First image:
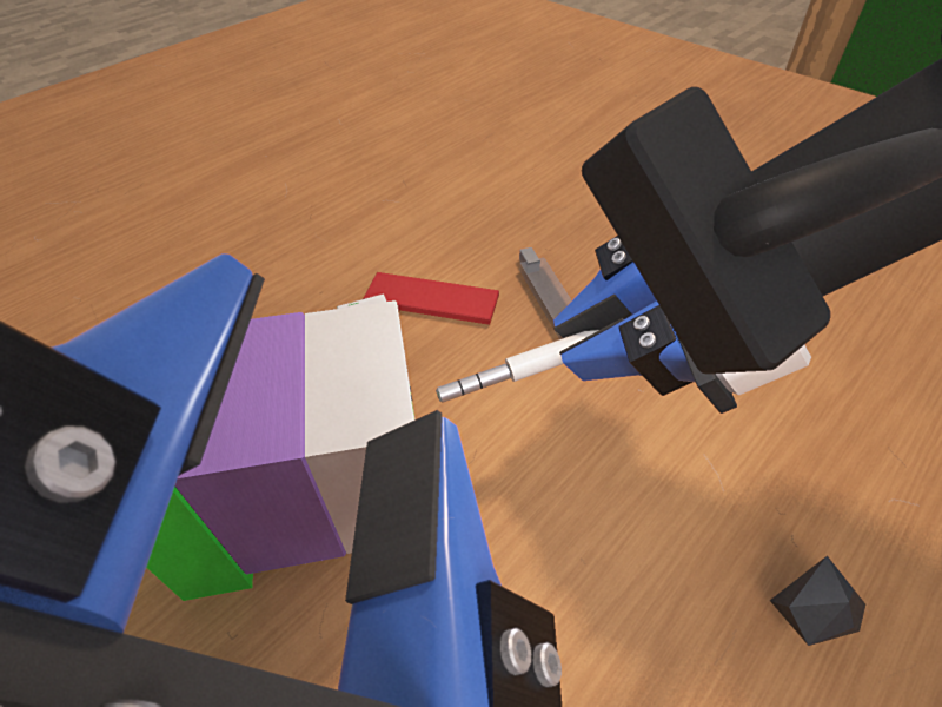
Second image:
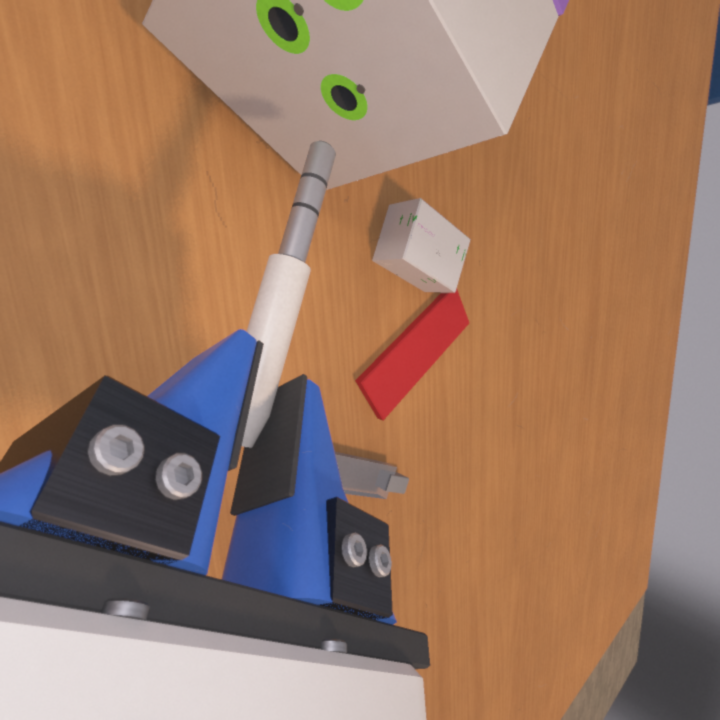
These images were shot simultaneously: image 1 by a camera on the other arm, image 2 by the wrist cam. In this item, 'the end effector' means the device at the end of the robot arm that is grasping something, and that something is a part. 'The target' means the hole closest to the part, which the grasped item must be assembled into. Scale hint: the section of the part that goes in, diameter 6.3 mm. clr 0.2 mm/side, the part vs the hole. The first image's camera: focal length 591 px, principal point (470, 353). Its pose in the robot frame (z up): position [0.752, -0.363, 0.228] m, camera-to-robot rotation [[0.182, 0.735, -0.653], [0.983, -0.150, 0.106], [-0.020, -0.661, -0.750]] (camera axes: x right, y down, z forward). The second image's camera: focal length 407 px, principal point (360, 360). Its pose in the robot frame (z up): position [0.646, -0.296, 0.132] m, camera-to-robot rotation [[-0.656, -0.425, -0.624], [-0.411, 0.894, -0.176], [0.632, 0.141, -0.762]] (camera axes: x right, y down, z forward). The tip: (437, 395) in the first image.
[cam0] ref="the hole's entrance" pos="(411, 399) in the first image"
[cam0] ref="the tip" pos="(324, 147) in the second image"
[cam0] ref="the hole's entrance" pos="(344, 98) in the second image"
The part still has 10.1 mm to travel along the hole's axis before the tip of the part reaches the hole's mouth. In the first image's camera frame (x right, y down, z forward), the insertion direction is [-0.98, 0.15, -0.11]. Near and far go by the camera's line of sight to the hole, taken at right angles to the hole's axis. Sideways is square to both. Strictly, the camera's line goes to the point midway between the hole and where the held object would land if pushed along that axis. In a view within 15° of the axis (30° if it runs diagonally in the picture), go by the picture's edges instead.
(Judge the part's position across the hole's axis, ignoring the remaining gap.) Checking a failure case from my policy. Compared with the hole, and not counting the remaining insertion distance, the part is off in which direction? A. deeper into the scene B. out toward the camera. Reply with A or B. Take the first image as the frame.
A
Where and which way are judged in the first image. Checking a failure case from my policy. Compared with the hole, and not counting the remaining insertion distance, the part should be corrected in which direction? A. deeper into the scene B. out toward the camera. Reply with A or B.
B
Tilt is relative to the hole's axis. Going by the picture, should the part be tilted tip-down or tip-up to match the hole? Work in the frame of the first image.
tip-up
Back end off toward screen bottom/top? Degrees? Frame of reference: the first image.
Toward screen top, 10°
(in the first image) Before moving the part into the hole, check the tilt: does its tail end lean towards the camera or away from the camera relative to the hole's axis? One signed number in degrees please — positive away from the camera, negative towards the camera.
+1
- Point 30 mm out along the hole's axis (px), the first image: (489, 387)
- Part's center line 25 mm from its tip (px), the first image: (497, 374)
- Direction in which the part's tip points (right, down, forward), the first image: [-0.94, 0.32, -0.13]
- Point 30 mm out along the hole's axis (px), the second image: (285, 206)
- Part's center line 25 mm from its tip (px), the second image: (295, 243)
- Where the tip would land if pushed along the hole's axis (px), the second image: (341, 113)
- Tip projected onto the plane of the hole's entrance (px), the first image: (411, 400)
